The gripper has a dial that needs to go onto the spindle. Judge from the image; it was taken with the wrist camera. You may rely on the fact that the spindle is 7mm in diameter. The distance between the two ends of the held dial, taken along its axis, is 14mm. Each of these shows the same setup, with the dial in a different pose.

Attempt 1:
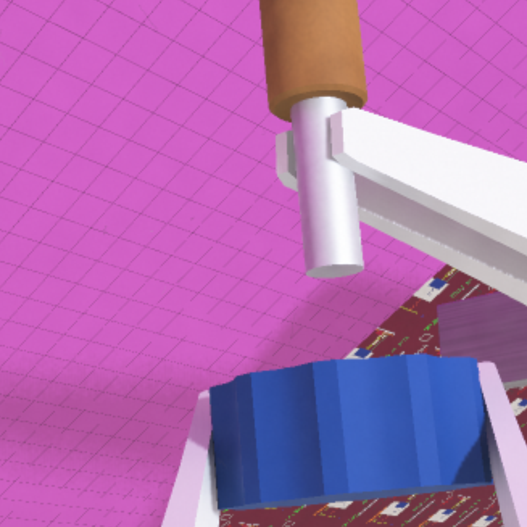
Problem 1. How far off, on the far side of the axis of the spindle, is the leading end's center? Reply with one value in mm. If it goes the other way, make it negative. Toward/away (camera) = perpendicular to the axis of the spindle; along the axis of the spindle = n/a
0.0
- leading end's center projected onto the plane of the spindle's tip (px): (334, 271)
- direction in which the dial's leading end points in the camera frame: [-0.09, -0.97, 0.23]

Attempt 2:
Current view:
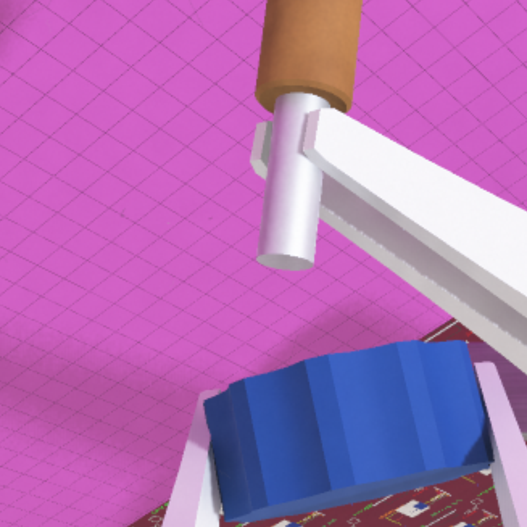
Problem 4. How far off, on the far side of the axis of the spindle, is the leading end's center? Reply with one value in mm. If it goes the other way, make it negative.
-1.5
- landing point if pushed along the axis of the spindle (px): (348, 265)
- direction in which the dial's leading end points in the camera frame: [-0.21, -0.94, 0.26]

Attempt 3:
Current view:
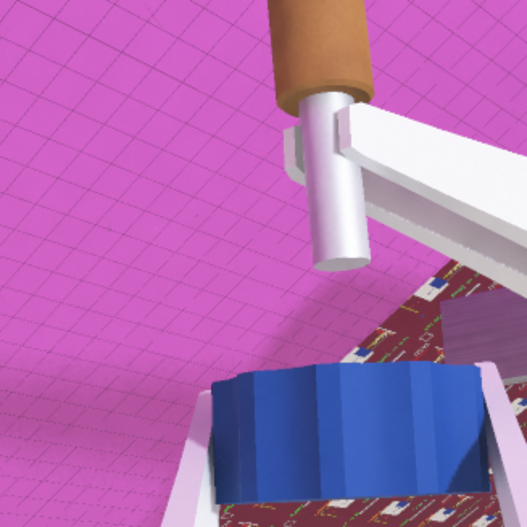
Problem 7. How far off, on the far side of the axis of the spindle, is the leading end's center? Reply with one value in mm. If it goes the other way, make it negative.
-1.4
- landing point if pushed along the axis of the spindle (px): (336, 262)
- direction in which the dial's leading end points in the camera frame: [-0.05, -0.98, 0.21]

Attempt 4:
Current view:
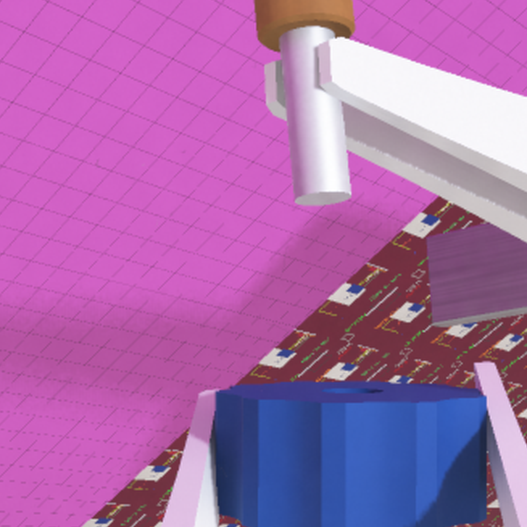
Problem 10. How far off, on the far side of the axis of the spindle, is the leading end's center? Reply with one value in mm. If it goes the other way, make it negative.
-2.3
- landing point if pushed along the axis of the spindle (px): (332, 193)
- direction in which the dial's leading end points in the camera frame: [0.01, -1.00, 0.03]
